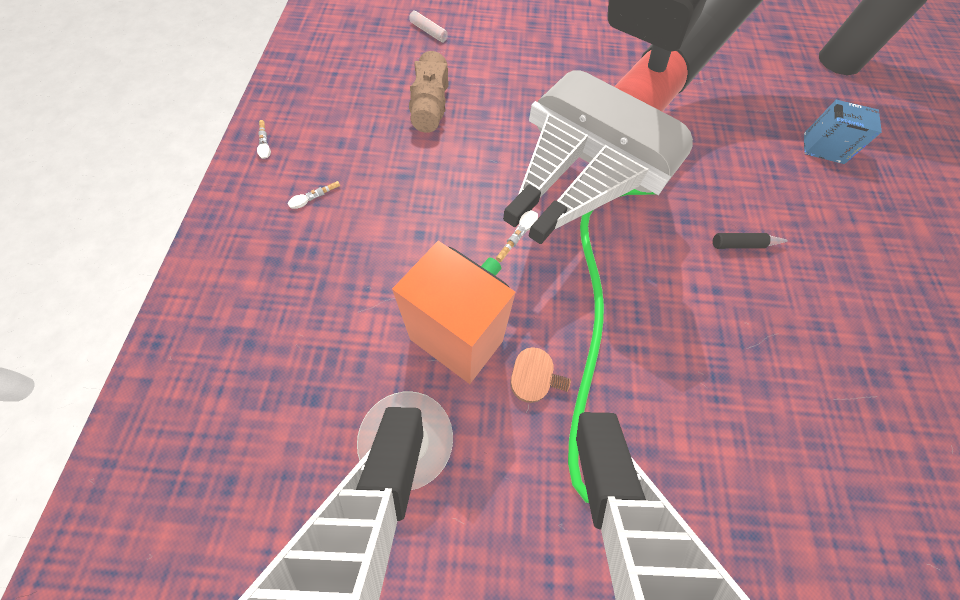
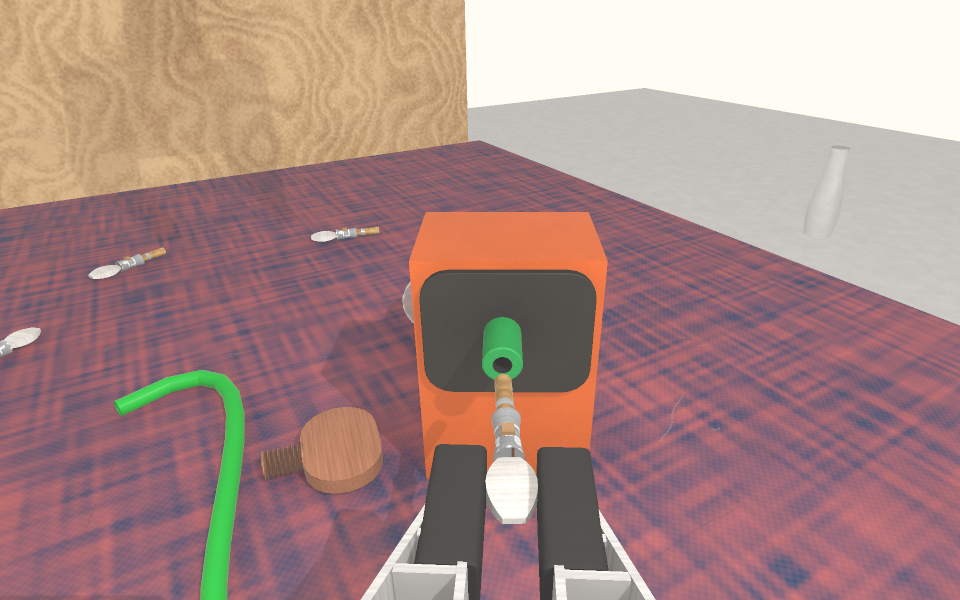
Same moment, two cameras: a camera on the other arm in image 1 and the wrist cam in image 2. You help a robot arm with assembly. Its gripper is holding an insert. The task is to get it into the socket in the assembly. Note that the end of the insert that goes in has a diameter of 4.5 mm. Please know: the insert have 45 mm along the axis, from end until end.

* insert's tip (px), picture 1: [498, 259]
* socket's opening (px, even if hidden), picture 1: [494, 263]
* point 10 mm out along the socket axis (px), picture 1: [503, 252]
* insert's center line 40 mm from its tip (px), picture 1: [530, 217]
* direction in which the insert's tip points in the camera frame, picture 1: [-0.56, 0.75, -0.36]
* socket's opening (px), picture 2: [502, 365]
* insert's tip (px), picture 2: [502, 380]
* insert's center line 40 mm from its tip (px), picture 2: [512, 501]
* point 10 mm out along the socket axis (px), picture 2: [502, 388]
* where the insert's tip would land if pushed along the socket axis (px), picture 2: [502, 370]
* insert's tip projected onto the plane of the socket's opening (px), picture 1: [494, 264]
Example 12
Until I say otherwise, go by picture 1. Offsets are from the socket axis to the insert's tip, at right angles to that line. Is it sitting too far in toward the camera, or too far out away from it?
Too far out away from it
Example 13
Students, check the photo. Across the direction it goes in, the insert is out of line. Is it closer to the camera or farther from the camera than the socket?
Farther
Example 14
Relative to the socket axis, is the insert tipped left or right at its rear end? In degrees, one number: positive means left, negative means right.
2.7
